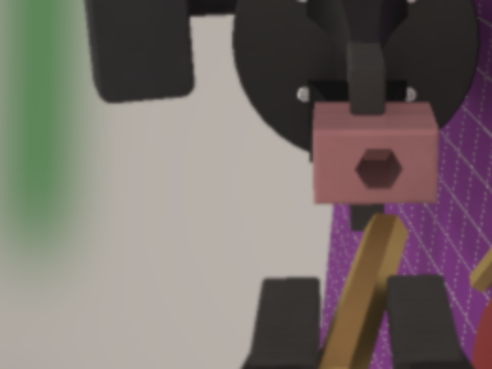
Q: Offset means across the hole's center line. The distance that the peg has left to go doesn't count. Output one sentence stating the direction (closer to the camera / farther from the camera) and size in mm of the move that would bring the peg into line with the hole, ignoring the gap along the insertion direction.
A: Move it 12.1 mm closer to the camera.
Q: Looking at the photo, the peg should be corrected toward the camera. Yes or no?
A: Yes
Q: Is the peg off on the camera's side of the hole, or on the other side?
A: the other side
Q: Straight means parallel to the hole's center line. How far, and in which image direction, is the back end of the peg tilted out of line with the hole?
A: 13° to the left
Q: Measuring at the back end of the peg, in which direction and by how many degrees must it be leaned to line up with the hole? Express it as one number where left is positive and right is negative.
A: -13°
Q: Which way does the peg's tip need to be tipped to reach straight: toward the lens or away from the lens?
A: Away from the lens, by 6°.
